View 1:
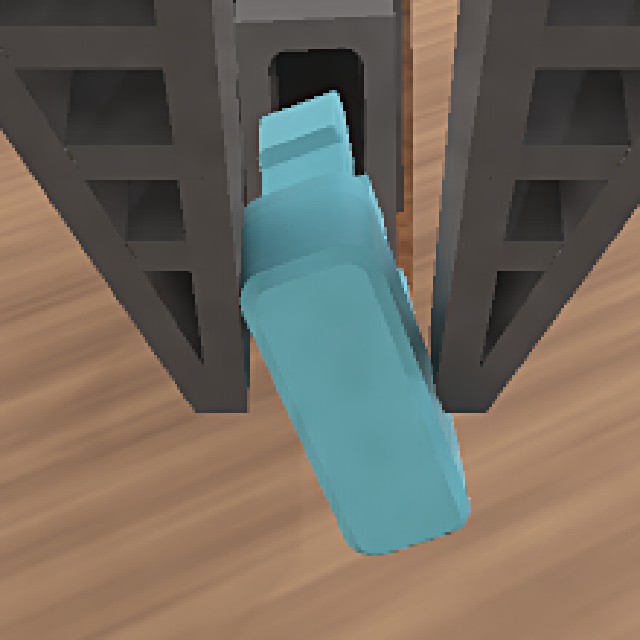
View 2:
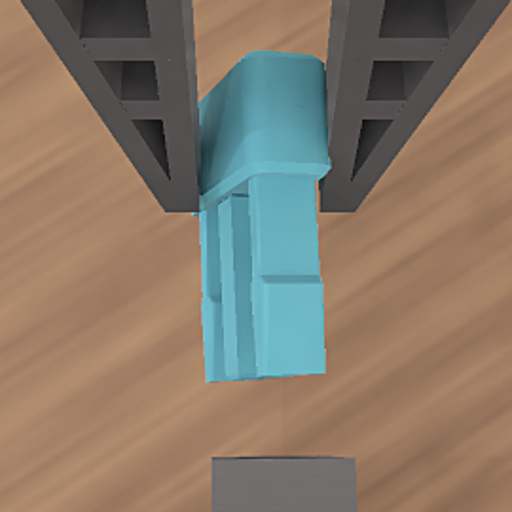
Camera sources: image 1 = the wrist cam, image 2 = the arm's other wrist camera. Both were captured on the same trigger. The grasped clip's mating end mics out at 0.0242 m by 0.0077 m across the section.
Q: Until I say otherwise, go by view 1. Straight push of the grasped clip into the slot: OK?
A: Not yet. Swing the grasped clip's tail end 2° to the left and 3° further from the camera, pivoting on its tip. Roll it 17° clockwise, as seen from its tail end. Move the grasped clip 1.5 mm to the left and 1.3 mm further from the camera. Then guide it straight in.
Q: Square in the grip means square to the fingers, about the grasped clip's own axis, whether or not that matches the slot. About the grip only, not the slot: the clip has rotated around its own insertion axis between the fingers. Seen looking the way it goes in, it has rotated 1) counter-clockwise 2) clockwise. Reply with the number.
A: 1
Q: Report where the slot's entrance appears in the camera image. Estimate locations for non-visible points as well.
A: (320, 172)
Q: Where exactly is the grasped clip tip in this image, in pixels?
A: (336, 206)
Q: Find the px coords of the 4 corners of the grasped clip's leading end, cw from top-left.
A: (258, 118), (336, 90), (409, 287), (336, 311)
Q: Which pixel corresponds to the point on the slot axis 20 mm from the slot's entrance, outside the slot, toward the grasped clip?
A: (323, 274)
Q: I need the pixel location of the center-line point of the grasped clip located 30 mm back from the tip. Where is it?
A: (356, 371)
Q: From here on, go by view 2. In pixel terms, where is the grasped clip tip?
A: (261, 378)
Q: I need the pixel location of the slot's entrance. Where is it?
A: (274, 457)
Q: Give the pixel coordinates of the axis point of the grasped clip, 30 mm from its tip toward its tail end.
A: (250, 140)
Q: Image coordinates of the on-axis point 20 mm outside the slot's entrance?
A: (271, 296)
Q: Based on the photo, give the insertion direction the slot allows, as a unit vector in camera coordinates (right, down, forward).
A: [0.01, 0.99, -0.16]
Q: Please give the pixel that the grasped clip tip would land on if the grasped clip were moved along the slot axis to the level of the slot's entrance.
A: (262, 457)
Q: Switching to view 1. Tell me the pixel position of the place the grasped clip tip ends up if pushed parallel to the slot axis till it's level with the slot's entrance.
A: (334, 160)
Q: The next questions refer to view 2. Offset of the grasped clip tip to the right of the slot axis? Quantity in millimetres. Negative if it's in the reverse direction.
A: -1.4
